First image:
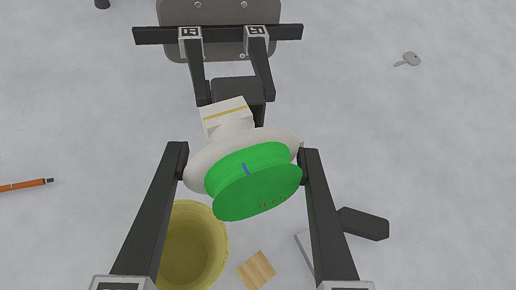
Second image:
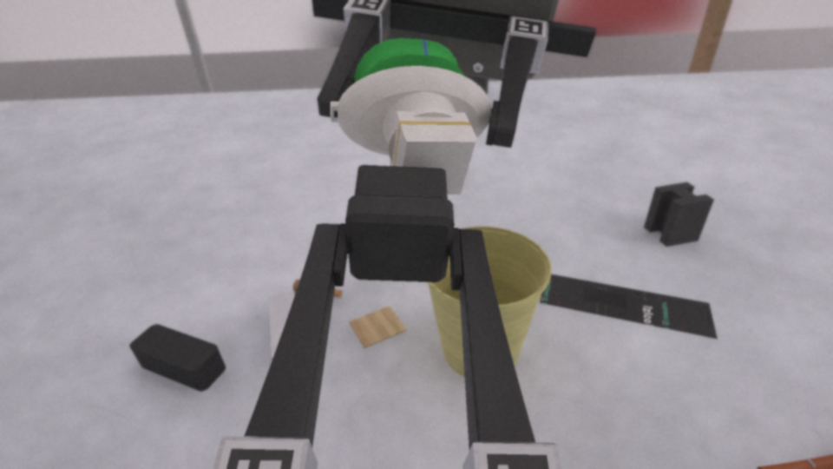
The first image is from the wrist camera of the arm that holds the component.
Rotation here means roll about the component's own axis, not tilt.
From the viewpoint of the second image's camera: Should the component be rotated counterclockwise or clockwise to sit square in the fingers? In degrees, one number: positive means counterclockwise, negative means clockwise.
5
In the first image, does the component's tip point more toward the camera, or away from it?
Away
